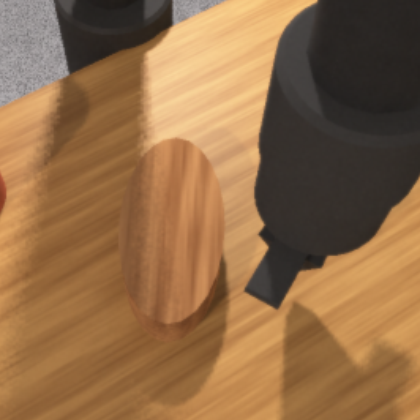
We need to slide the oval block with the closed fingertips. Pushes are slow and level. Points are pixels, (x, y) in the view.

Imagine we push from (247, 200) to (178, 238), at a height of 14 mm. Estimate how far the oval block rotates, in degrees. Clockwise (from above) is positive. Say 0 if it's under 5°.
0
